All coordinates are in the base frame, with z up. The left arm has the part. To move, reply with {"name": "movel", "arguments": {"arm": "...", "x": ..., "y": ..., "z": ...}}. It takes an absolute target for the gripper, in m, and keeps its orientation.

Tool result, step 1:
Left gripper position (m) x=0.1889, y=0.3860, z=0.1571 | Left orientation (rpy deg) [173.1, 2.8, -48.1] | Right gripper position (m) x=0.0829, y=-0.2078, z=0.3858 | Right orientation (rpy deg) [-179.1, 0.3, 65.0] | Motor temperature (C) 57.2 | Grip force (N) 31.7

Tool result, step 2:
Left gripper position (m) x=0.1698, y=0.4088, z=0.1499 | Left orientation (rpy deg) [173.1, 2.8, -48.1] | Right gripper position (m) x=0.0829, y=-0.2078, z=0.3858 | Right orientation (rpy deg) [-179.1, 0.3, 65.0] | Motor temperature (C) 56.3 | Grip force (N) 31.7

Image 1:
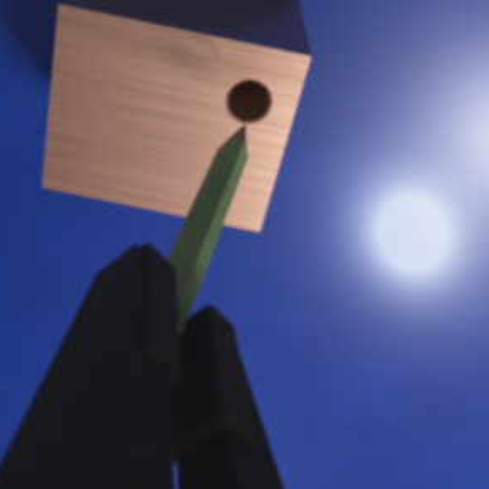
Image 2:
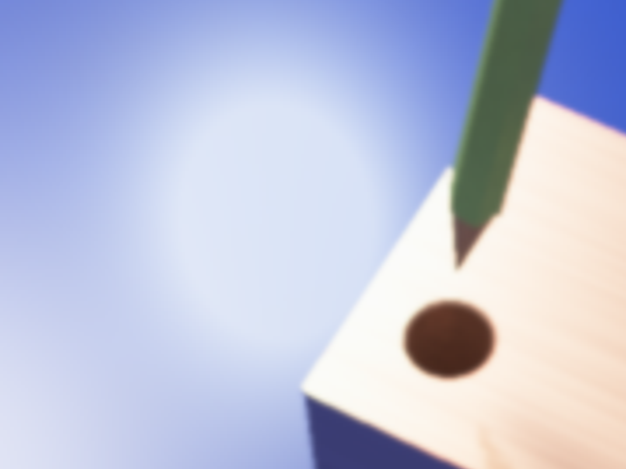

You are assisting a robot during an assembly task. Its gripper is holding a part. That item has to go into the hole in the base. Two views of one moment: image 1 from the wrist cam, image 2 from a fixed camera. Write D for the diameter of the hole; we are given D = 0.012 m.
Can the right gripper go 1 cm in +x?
{"name": "movel", "arguments": {"arm": "right", "x": 0.0929, "y": -0.2078, "z": 0.3858}}

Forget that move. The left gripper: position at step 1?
x=0.1889, y=0.3860, z=0.1571

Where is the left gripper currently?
x=0.1698, y=0.4088, z=0.1499
